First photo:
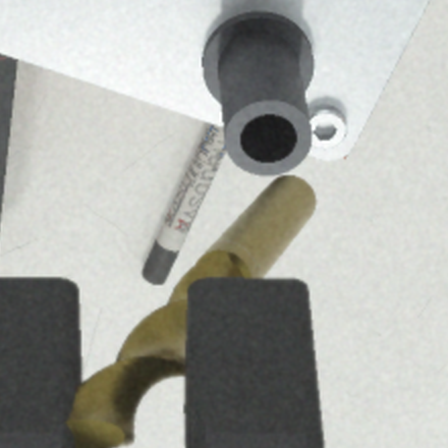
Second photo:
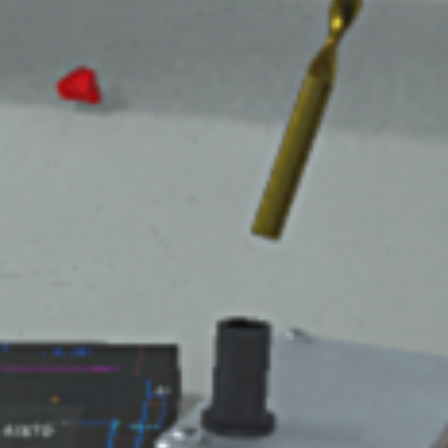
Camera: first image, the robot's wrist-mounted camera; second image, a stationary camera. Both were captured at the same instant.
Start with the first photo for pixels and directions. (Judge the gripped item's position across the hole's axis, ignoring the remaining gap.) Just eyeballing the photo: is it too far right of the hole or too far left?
It's too far right.
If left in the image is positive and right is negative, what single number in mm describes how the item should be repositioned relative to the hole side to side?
+1.6 mm
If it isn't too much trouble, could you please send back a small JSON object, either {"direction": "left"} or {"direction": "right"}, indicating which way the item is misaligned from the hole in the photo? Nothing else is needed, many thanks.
{"direction": "right"}
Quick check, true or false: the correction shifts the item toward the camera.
False
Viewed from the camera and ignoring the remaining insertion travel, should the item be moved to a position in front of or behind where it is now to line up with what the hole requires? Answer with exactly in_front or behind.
behind
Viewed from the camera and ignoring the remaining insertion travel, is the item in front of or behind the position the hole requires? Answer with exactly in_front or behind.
in_front
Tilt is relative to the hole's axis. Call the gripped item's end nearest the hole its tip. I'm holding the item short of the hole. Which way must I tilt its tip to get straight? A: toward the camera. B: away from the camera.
A
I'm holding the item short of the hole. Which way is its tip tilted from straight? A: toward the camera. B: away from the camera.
B
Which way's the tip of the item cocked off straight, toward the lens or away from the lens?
Away
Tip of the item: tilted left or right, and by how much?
Right by 15°
